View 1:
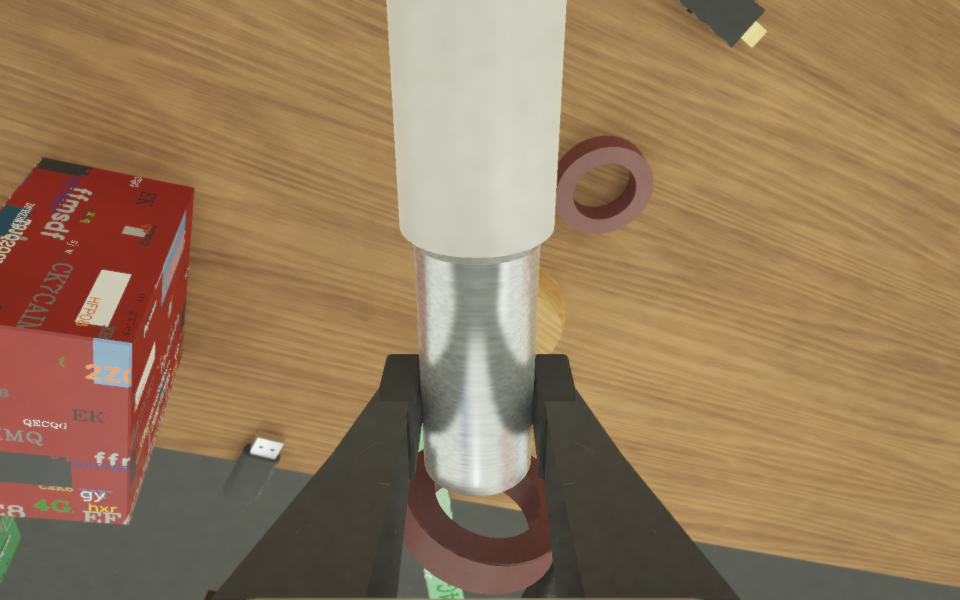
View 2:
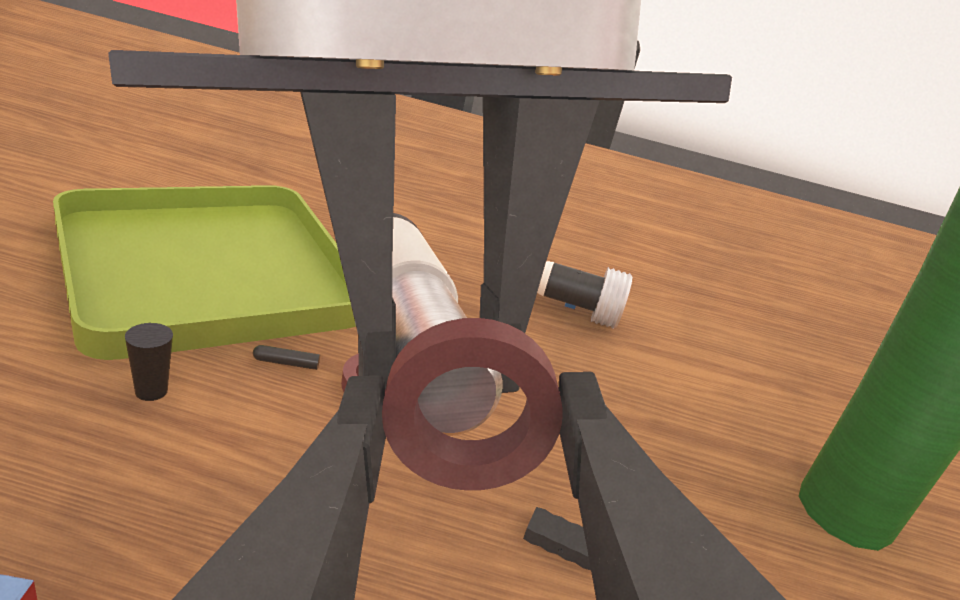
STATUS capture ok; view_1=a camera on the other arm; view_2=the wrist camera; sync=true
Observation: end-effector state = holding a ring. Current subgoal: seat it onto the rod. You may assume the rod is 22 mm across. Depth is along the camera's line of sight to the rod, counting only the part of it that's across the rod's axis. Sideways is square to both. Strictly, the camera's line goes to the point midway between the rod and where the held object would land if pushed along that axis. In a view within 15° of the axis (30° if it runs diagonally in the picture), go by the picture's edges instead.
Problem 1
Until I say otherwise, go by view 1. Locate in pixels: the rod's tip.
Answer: [477, 465]

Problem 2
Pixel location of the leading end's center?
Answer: [488, 493]

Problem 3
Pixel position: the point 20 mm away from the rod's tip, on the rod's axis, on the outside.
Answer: [477, 534]

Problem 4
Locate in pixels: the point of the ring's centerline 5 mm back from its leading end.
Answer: [482, 509]

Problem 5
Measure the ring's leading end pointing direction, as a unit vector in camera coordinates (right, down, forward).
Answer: [0.24, -0.83, -0.50]

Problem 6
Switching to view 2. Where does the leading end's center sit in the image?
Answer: [472, 394]

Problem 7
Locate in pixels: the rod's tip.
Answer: [455, 396]

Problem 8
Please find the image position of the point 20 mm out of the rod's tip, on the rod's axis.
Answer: [479, 447]

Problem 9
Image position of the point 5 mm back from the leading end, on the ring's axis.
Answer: [472, 407]

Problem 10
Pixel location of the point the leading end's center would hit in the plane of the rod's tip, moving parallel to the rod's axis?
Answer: [466, 383]

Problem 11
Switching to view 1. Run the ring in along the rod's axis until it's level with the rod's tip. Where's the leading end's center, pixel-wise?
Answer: [488, 475]

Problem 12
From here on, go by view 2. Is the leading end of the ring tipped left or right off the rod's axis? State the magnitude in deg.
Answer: right, 14°

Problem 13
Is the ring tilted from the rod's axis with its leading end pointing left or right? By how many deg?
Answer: right, 14°

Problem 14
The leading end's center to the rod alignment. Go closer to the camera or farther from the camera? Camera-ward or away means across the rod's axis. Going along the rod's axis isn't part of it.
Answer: farther

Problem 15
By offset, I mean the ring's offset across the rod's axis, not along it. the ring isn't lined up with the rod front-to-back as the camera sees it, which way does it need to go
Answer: back, away from the camera
